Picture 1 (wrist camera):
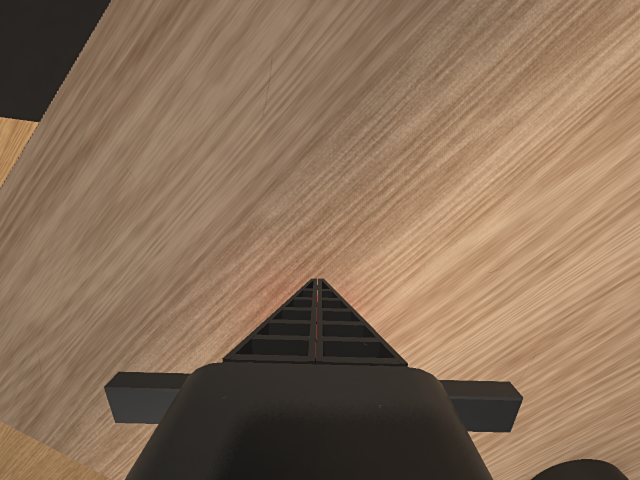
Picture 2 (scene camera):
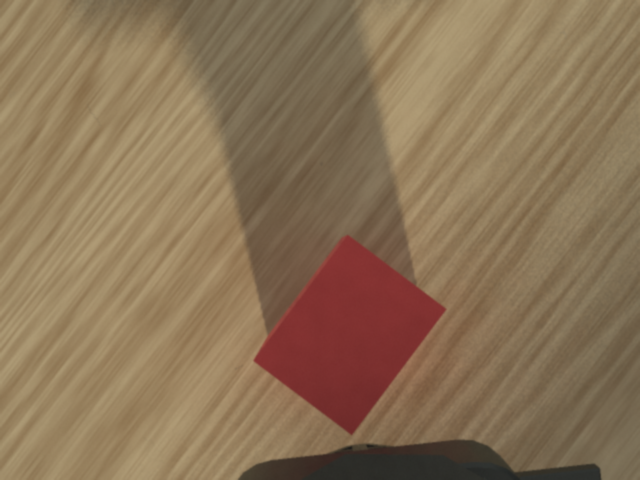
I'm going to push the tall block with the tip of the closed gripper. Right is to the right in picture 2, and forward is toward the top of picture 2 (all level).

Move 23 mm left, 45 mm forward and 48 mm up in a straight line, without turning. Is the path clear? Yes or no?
No
